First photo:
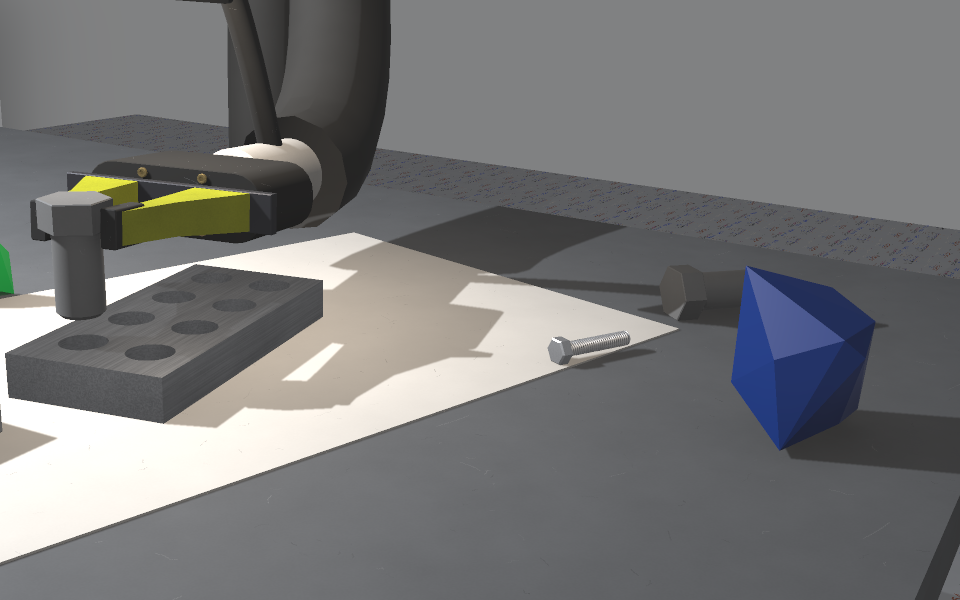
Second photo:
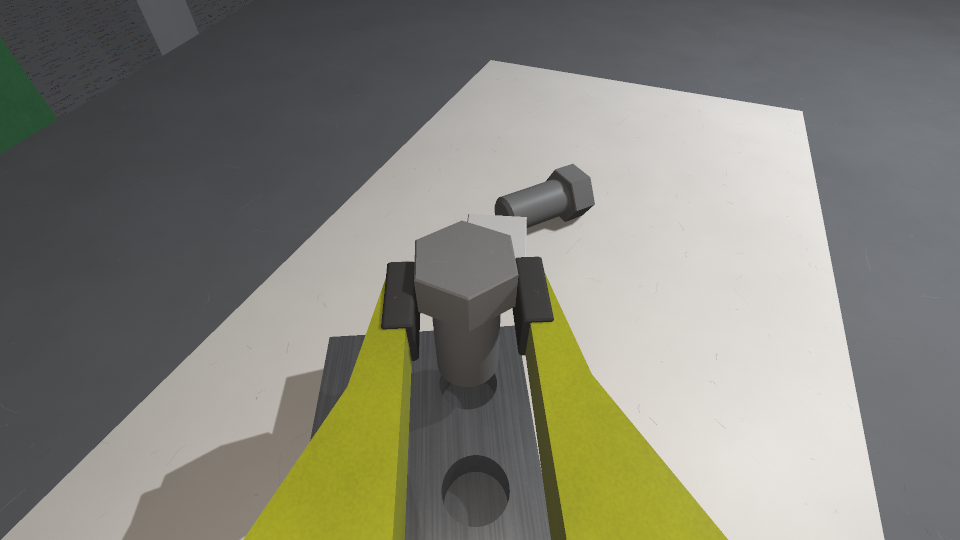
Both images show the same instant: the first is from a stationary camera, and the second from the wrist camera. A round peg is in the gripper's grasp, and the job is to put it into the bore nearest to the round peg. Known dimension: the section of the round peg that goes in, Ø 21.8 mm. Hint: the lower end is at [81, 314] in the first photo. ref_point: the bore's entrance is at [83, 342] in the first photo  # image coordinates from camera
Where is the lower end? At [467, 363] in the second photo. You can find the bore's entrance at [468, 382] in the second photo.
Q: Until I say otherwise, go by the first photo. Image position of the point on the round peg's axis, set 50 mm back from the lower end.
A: [74, 205]
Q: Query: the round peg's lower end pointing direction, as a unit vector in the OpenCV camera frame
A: [-0.04, 0.95, 0.30]
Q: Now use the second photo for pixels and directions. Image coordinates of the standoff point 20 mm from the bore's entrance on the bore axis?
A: [467, 352]
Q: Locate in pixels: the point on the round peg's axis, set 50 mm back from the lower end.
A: [465, 264]
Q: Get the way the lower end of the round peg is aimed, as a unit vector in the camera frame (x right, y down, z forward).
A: [0.00, 0.71, 0.71]
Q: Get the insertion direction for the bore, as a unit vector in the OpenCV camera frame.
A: [-0.01, 0.71, 0.71]
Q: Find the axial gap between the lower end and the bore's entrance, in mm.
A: 13 mm
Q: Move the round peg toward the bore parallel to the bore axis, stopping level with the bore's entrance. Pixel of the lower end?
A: [468, 382]
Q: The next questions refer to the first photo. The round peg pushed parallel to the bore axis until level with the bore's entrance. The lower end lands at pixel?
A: [83, 342]
